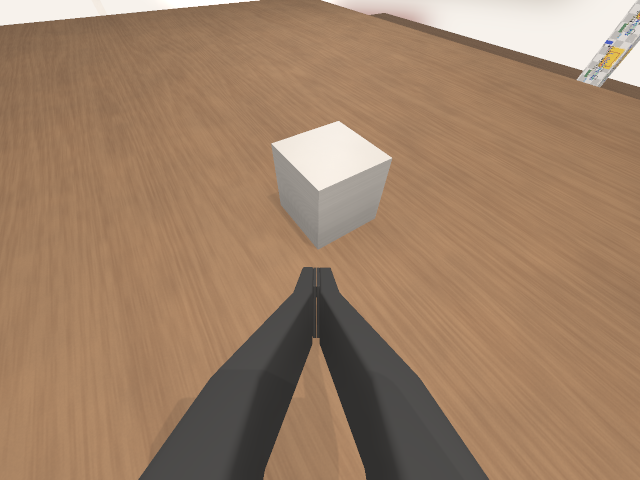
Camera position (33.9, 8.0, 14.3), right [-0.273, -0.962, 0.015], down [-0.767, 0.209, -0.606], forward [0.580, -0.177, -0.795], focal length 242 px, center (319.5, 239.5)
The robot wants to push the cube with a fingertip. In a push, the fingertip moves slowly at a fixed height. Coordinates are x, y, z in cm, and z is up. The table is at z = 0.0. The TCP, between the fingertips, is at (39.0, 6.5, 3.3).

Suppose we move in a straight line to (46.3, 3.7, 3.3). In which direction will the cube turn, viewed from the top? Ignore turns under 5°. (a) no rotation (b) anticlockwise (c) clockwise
c

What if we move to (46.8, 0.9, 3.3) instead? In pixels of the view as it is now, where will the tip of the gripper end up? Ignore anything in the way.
(362, 175)

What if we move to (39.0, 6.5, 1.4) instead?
(316, 305)

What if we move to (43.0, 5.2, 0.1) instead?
(318, 255)
